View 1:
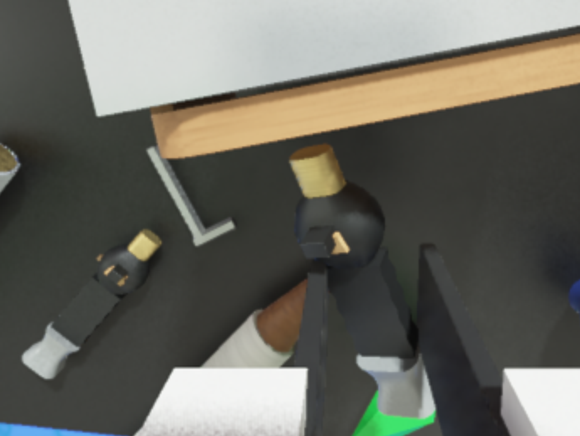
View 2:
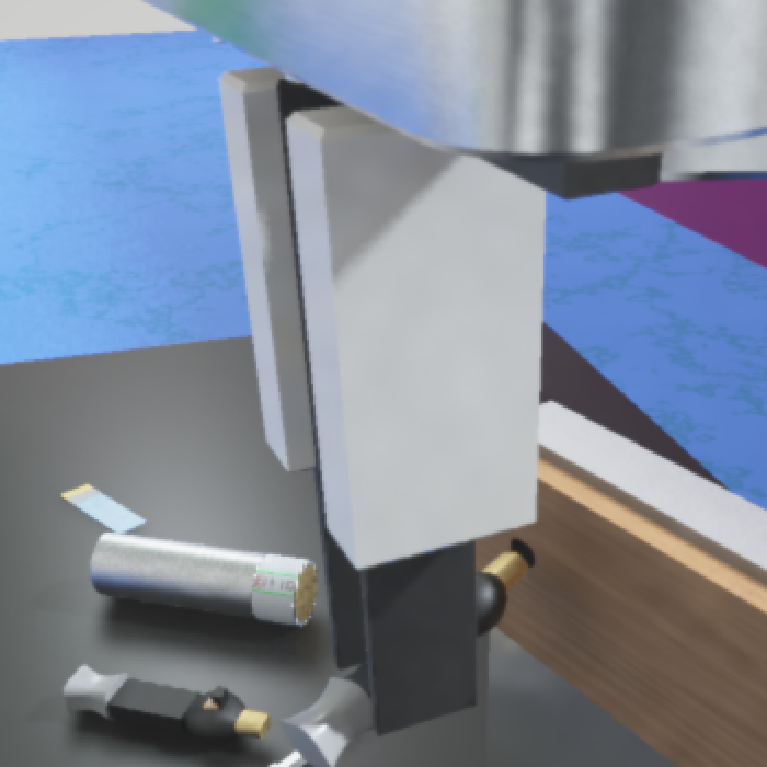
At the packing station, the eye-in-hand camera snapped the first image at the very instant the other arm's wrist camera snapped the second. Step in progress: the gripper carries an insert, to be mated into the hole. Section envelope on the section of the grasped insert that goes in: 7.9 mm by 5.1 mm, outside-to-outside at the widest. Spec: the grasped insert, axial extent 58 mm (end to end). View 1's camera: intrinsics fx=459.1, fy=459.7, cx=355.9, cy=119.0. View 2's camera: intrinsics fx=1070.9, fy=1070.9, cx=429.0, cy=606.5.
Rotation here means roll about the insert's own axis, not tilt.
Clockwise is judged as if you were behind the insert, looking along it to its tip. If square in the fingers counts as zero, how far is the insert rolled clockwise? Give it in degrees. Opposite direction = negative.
-21
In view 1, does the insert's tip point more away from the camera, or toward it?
Toward
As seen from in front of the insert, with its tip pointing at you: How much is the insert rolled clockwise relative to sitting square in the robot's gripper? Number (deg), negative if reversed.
21
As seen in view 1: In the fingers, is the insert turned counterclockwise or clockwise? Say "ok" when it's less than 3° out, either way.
Clockwise
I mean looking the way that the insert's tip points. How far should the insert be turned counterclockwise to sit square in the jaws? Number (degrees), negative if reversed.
-21
